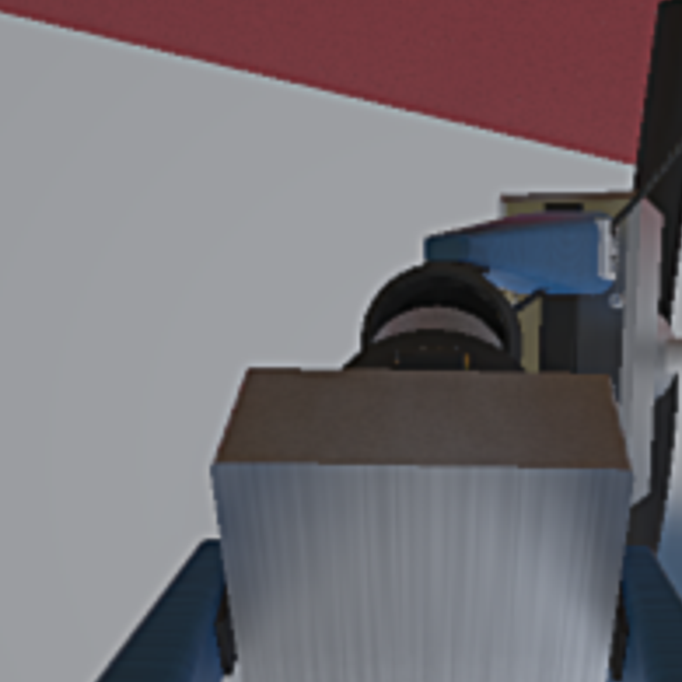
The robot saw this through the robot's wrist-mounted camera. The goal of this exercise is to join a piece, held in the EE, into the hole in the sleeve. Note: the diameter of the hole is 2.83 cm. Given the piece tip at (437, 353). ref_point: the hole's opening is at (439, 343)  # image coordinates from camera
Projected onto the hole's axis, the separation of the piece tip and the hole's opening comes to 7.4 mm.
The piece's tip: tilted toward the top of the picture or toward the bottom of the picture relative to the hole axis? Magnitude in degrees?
28.6° up

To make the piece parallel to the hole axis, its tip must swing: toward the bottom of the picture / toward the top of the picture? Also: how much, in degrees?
28.6° down

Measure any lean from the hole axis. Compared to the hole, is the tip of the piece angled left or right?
Left.

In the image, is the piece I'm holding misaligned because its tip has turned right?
No

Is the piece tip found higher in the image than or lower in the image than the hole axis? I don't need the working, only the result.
Lower

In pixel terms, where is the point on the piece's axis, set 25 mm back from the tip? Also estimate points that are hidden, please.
(434, 417)

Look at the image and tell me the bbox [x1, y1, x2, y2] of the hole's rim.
[373, 276, 505, 409]

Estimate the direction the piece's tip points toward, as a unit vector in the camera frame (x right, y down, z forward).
[-0.01, -0.56, 0.83]

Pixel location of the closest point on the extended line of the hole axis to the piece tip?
(437, 342)

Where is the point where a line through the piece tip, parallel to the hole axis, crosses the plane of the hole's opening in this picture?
(439, 354)

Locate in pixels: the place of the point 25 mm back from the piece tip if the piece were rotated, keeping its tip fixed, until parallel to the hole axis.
(429, 353)
